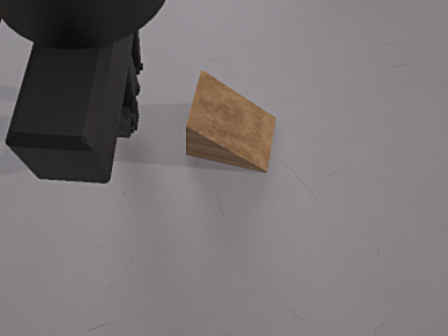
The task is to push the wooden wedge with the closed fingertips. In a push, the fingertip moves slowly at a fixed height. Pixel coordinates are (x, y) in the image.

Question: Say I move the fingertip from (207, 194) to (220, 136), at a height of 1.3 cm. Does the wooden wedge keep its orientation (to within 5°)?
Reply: Yes.
